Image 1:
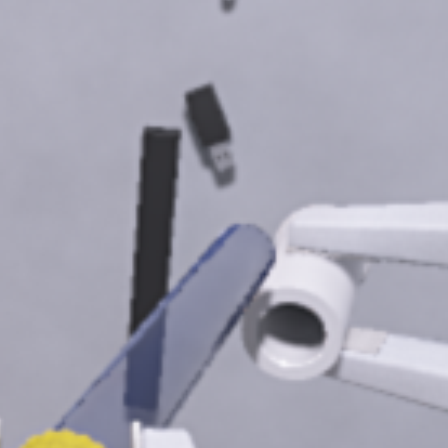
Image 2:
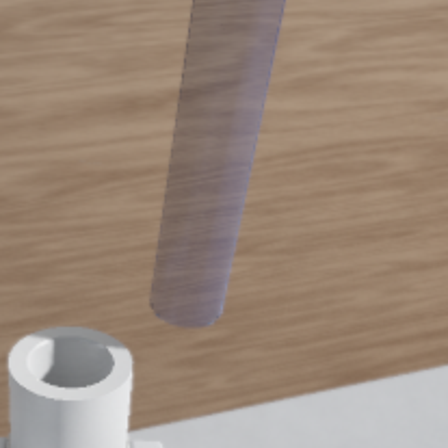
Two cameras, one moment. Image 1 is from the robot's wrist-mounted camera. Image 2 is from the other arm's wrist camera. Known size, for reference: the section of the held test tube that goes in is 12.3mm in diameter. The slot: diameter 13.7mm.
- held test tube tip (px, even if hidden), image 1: (245, 252)
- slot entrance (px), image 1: (291, 334)
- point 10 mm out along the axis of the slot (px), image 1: (283, 354)
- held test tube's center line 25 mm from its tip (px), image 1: (214, 294)
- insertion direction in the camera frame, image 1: [0.34, -0.37, 0.87]
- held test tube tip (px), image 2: (184, 310)
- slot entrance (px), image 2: (70, 360)
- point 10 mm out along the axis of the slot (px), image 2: (71, 310)
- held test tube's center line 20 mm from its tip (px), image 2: (203, 201)
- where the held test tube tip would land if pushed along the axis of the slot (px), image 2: (181, 336)
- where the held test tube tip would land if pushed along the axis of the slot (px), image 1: (250, 243)
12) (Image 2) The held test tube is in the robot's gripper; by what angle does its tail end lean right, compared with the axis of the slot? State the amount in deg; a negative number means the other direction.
2.4
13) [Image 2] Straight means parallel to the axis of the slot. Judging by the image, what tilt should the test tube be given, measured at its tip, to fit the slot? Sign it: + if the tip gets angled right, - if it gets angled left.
2.4°
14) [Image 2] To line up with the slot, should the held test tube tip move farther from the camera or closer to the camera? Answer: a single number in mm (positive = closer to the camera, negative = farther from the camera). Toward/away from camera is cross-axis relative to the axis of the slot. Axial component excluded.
9.9
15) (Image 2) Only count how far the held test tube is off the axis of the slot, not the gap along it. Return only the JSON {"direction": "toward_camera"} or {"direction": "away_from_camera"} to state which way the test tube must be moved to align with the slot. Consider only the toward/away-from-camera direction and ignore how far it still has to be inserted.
{"direction": "toward_camera"}
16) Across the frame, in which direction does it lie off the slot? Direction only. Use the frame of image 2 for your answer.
right
